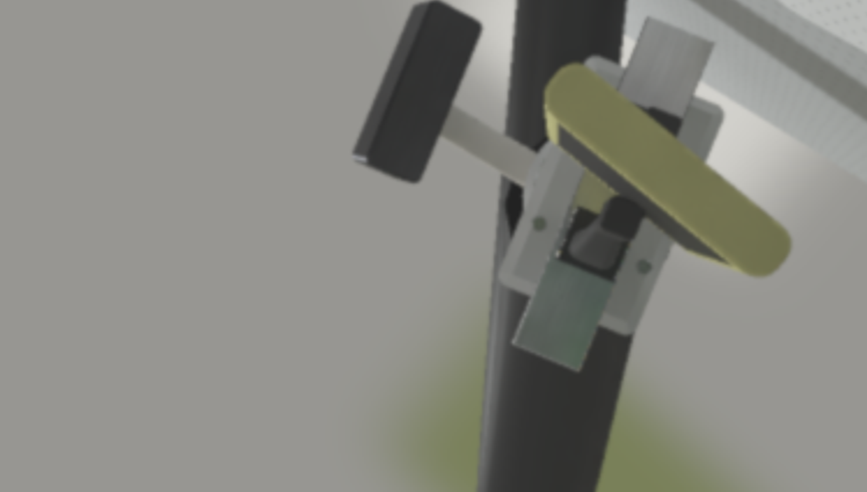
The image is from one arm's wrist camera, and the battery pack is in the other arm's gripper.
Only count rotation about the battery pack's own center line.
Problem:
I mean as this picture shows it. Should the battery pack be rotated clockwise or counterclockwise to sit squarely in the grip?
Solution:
Counterclockwise
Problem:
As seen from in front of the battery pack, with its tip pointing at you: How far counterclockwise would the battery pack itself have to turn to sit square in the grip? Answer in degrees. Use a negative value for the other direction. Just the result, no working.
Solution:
17
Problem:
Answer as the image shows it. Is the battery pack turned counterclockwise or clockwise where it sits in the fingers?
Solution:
Clockwise
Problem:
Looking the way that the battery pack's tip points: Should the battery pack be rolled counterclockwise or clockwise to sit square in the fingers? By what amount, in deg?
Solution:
Clockwise, 17°
